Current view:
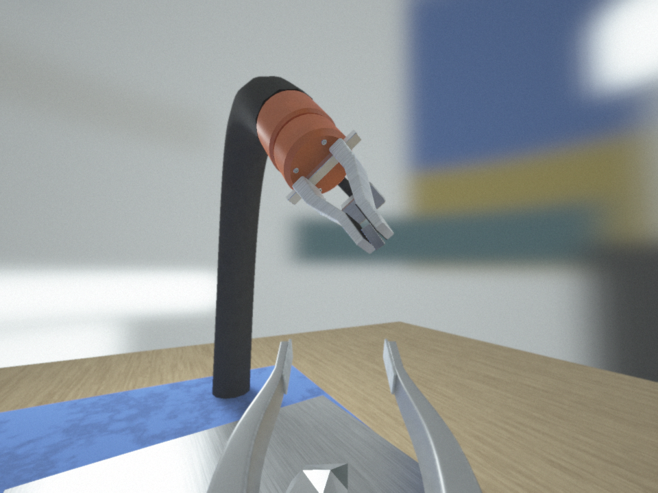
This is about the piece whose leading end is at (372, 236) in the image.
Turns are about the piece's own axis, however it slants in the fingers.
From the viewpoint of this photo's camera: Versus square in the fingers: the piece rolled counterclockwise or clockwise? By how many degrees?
Clockwise, 5°
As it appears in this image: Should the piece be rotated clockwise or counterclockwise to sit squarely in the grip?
Counterclockwise
